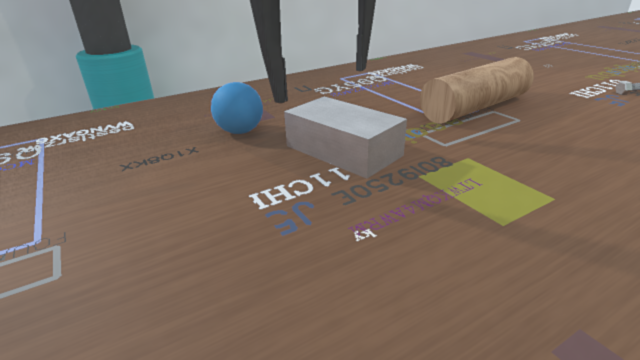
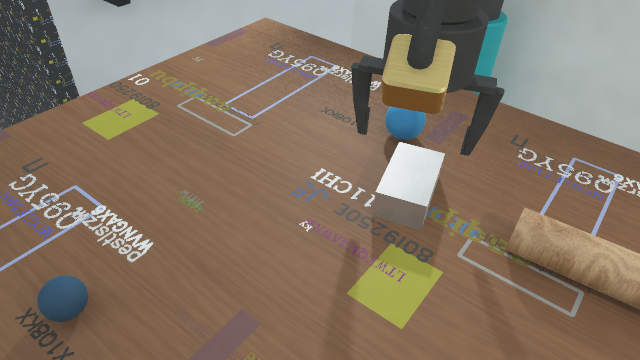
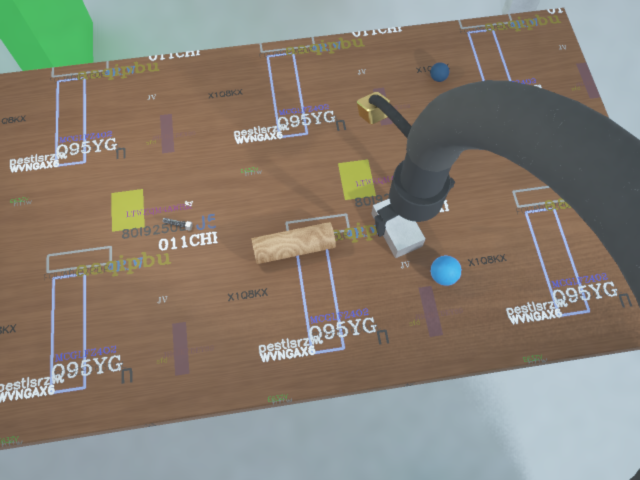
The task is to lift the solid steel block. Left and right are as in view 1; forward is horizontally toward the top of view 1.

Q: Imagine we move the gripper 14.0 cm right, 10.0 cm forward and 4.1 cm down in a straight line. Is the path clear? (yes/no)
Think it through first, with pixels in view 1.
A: Path of the gripper's tip: (325, 84) to (464, 92)
Height above the table: 5.2 cm to 1.1 cm
After 15.4 cm, a finger hits the wooden rod at (437, 85).
Answer: no
